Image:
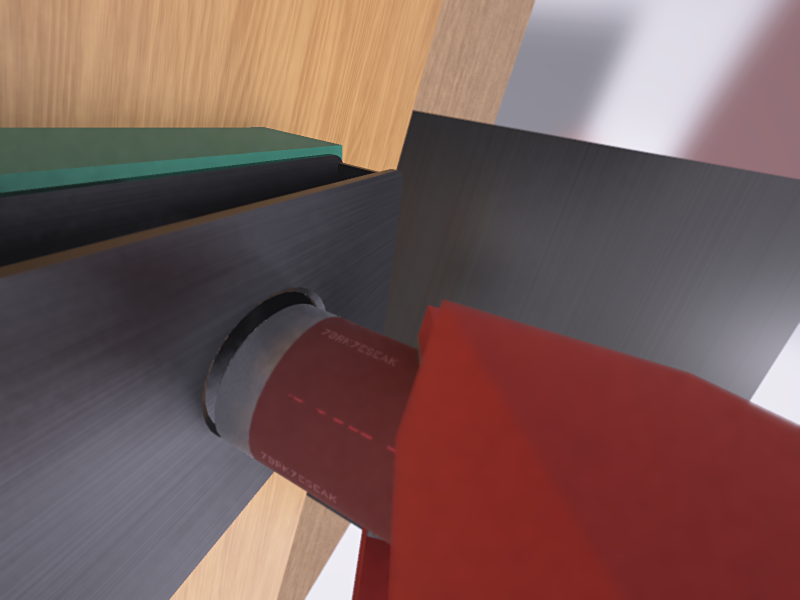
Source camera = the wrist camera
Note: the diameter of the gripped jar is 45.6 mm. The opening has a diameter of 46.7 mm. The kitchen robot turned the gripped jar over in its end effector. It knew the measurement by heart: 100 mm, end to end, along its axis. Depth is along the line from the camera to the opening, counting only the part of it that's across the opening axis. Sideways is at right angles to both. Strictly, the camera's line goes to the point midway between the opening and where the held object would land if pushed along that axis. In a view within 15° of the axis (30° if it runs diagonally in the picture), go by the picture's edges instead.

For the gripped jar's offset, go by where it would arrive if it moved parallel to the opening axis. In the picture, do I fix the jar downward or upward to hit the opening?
Fix it upward in the picture.
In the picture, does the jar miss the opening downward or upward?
It misses downward in the picture.
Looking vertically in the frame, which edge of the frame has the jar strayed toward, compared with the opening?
The bottom edge
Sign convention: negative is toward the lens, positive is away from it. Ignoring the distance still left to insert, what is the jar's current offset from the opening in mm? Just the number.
-0.9
